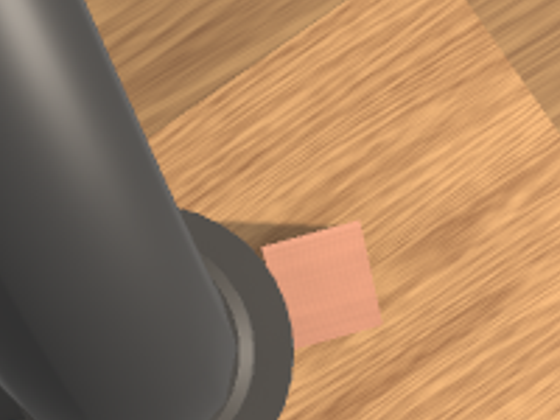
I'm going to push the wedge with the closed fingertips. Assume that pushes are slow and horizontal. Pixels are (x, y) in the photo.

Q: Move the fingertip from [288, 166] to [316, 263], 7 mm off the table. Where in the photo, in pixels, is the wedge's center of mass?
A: [319, 273]

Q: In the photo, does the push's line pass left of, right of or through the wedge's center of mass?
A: Through it

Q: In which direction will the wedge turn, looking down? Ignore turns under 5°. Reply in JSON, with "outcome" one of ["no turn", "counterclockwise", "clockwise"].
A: {"outcome": "no turn"}
